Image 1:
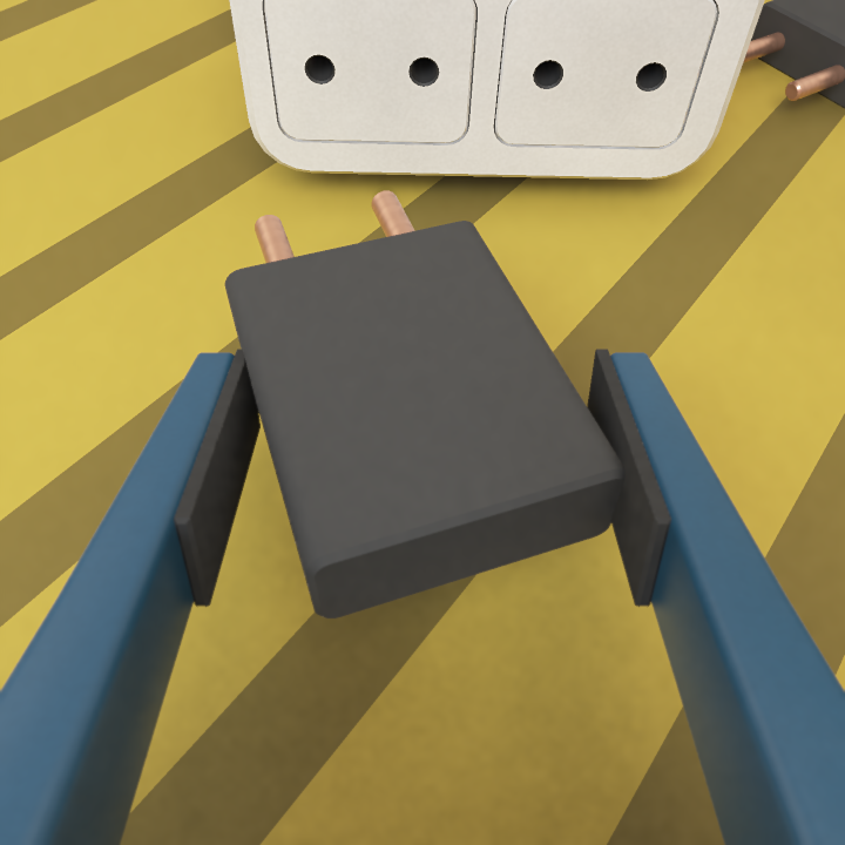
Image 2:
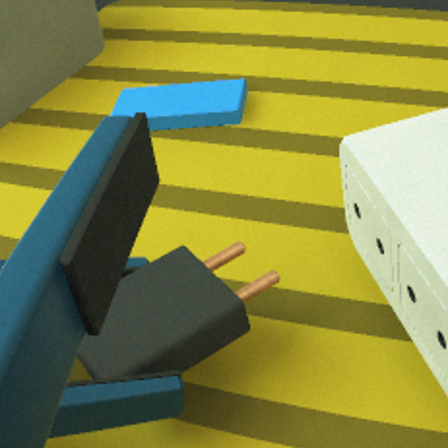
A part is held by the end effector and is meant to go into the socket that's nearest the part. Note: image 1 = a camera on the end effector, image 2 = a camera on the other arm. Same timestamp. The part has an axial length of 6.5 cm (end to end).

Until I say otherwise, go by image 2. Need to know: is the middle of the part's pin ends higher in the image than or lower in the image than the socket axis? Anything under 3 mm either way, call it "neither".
neither
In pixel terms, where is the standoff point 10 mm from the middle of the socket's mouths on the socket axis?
(339,237)
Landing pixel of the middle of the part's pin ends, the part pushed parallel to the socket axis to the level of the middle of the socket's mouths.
(362,227)
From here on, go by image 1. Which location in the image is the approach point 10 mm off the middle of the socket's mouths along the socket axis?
(369,99)
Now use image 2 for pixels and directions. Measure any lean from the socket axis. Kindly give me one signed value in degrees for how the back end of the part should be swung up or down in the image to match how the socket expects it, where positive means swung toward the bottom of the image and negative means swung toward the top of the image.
-12°
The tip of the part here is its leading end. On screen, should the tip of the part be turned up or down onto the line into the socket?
down
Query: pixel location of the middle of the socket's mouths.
(368,228)
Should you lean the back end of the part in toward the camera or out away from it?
away
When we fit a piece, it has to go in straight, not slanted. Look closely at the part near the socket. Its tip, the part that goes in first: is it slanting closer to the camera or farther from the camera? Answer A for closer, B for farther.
B
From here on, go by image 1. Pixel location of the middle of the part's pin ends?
(326,212)
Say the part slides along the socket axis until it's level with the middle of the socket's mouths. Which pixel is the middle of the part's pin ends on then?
(340,94)
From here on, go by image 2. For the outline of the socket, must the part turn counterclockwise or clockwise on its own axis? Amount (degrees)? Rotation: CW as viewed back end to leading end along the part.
clockwise, 1°
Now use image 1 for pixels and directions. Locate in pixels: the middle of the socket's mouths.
(372,70)
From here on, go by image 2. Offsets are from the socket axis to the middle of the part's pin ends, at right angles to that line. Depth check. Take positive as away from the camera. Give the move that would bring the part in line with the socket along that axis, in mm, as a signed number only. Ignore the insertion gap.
-8
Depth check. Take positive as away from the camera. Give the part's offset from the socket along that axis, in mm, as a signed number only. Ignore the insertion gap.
+8
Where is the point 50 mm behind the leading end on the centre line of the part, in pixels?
(125,339)
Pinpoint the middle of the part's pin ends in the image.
(259,260)
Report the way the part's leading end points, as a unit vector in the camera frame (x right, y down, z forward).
[0.73, -0.43, 0.53]
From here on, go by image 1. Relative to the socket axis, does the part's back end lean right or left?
right
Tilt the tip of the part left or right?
Right
